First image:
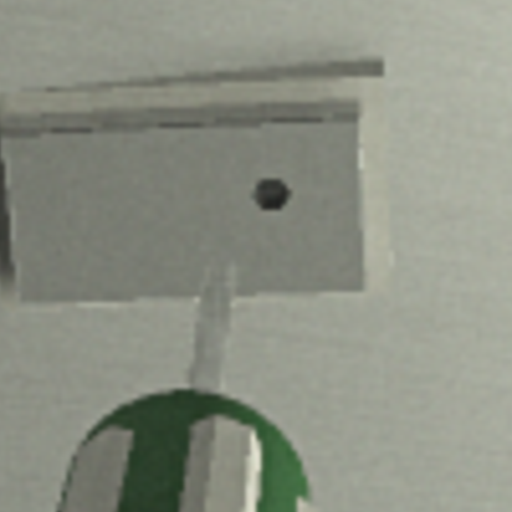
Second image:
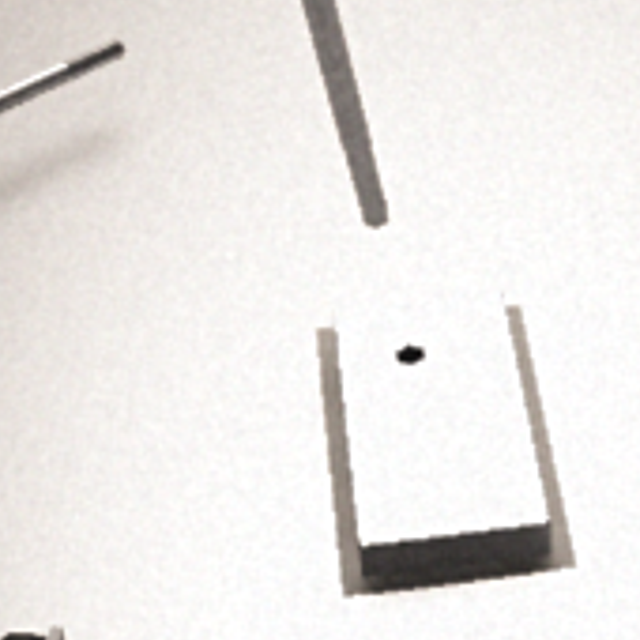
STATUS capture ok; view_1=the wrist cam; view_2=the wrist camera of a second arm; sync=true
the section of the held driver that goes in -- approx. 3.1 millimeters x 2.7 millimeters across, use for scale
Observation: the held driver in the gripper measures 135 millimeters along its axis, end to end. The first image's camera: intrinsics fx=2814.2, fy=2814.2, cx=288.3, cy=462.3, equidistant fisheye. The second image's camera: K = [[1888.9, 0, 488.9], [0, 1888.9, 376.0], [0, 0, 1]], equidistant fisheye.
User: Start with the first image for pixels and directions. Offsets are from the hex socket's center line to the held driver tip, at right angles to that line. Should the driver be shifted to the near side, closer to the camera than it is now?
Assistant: No

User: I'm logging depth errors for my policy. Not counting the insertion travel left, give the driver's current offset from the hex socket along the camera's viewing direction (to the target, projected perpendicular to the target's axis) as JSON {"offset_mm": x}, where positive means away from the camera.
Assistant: {"offset_mm": -2}

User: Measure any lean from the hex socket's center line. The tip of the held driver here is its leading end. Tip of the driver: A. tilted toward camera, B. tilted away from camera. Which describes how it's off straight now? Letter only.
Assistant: B

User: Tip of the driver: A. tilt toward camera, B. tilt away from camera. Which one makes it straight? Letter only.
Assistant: A

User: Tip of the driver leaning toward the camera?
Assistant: No

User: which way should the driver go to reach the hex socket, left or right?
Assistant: right
